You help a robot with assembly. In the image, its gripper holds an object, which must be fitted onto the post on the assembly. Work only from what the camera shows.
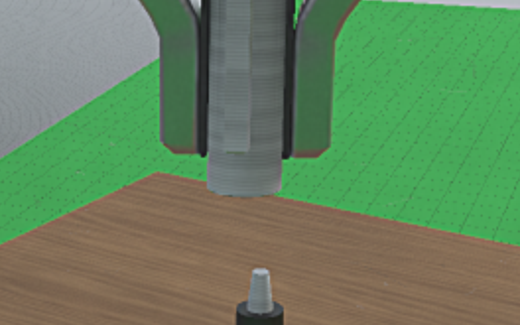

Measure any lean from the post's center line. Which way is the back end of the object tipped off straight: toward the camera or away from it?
The back end is tipped away from the camera.

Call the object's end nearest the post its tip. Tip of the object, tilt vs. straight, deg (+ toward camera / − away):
5°
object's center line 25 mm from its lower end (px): (248, 25)
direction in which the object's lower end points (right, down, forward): [0.00, 0.96, 0.29]

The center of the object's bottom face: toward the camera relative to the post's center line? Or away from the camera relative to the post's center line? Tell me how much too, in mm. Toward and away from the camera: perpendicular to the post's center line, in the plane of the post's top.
toward, 5.4 mm

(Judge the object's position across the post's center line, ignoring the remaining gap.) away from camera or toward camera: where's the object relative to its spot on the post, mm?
toward camera, 5.4 mm
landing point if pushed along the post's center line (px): (242, 284)
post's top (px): (260, 271)
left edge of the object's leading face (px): (206, 188)
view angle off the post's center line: 68 deg
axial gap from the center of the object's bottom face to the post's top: 15.8 mm

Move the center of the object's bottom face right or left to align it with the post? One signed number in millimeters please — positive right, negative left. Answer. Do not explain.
2.9
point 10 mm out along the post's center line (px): (262, 213)
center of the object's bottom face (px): (244, 189)
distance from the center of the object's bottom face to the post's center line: 6.2 mm
